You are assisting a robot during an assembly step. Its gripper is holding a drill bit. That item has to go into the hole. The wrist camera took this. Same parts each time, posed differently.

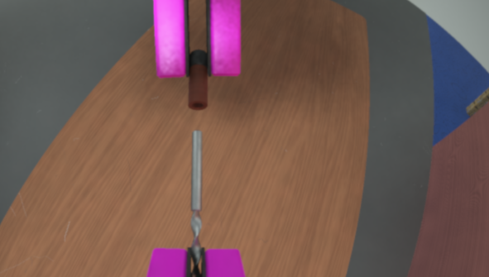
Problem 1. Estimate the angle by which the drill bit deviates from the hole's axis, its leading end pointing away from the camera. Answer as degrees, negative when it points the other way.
0
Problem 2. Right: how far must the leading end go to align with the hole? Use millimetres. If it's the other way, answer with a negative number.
0.0
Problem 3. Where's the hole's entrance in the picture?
(197, 105)
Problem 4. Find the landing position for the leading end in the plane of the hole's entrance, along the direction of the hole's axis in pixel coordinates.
(197, 105)
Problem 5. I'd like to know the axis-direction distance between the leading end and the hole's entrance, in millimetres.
10.0 mm

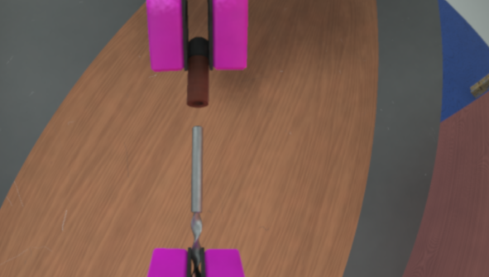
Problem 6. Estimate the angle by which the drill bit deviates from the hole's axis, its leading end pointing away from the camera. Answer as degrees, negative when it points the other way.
0
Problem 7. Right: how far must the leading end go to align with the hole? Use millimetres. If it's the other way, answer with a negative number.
-0.1
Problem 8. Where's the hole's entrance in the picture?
(197, 103)
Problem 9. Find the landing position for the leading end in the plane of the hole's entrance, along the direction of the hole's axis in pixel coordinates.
(198, 107)
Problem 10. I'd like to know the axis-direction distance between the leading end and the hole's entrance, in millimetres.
6.6 mm

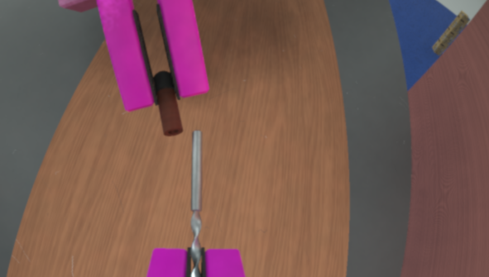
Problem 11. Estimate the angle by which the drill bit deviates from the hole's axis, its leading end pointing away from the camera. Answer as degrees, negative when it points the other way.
4
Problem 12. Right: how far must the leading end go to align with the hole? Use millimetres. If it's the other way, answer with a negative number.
-7.9
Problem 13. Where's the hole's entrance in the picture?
(173, 132)
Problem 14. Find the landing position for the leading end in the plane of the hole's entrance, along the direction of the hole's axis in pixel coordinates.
(195, 126)
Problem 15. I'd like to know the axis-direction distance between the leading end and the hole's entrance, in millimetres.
2.1 mm

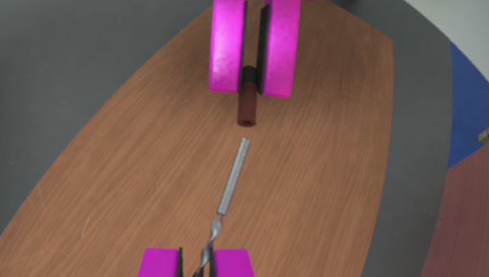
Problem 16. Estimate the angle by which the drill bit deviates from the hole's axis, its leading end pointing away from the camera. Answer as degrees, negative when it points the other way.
2
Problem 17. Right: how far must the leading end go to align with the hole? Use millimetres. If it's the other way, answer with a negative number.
-0.2
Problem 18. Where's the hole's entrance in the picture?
(246, 123)
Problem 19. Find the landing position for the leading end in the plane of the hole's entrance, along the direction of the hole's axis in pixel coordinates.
(247, 121)
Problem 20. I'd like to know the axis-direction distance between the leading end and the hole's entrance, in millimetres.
7.2 mm

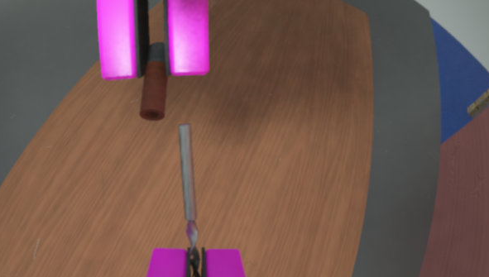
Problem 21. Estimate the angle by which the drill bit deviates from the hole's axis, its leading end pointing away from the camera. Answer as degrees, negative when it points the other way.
-23
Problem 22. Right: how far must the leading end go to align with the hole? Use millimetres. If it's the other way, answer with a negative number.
-8.8
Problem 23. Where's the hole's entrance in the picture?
(152, 115)
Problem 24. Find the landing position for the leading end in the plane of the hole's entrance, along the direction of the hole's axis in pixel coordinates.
(184, 118)
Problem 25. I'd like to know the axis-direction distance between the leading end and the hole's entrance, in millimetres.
1.7 mm
